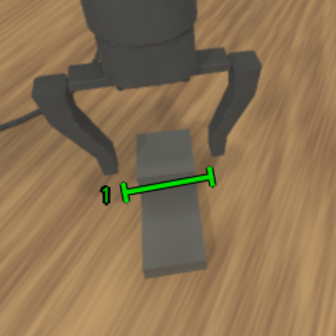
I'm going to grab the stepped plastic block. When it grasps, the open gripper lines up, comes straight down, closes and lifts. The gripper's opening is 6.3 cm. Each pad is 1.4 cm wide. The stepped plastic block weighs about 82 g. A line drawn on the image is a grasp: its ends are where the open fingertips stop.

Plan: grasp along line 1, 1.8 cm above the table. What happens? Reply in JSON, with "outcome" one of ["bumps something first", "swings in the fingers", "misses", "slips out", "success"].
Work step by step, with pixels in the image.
Open fingertips: (124, 192) and (211, 176)
Way in: clear.
The fingers overlap it by 1.8 cm from their tips.
Width at the pads: 4.1 cm
Once gripped, the pads press on it head-on.
Weight: about 82 g
Center of mass: (168, 186), 0.3 cm horizontally from the middle of where it's gripped
The pads can hold that.
Answer: {"outcome": "success"}
